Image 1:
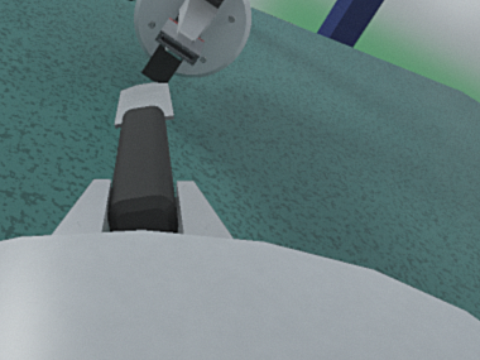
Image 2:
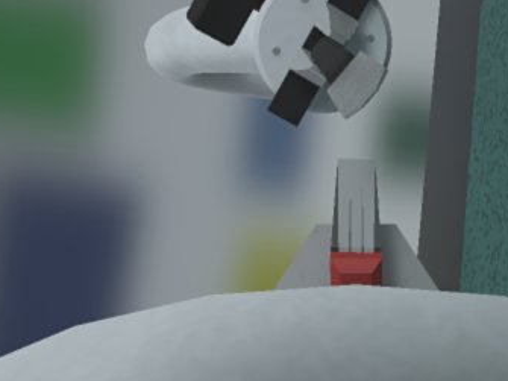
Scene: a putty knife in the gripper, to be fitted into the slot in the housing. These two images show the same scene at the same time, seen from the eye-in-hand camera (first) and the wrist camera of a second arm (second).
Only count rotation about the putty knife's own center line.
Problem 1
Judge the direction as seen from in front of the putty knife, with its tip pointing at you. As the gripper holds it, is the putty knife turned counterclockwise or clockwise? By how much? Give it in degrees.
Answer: 10.5° clockwise
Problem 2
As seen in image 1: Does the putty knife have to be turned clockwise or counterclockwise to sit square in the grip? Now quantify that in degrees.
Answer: 10.5° clockwise
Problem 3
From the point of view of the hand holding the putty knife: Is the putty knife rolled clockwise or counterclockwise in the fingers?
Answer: counterclockwise
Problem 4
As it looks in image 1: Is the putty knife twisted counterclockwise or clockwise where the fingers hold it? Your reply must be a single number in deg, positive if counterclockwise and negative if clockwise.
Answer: 10.5
